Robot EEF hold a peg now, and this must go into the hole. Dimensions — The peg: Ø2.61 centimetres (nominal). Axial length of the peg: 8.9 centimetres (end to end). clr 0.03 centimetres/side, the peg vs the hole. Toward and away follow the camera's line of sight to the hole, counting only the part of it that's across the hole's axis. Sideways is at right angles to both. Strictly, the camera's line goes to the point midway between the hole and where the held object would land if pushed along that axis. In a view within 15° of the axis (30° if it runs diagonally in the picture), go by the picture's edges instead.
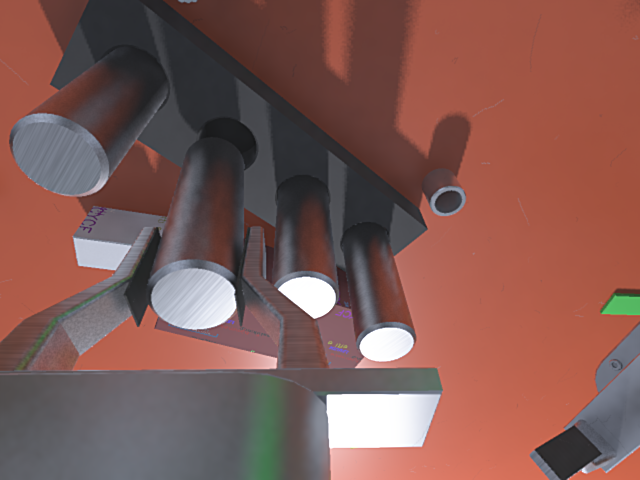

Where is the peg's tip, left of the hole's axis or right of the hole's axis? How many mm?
Left, 3.0 mm
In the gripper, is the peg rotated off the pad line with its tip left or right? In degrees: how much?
Left, 8°
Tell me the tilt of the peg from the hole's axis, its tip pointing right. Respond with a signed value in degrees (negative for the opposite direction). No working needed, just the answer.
-4
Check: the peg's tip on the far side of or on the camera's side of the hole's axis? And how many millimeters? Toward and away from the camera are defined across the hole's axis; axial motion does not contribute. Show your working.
Tip at (214, 163), hole at (227, 146)
Gap along the axis ≈ 10.1 mm
Pushed straight in, it lands at (218, 153)
Its miss has a component of 9.8 px away from the camera
Scale that way ≈ 1.91 px/mm
Offset = 9.8 / 1.91 = 5.1 mm
=> Far side, 5.1 mm
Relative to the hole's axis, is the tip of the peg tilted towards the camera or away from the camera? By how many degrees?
Away, 5°
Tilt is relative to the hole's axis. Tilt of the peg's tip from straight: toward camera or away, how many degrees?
Away, 5°
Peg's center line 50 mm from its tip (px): (206, 223)
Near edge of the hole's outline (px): (235, 120)
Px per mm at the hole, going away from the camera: 1.9
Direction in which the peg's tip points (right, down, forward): [-0.15, -0.57, 0.81]
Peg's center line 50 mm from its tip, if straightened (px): (193, 230)
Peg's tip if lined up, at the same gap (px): (224, 156)
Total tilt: 7°
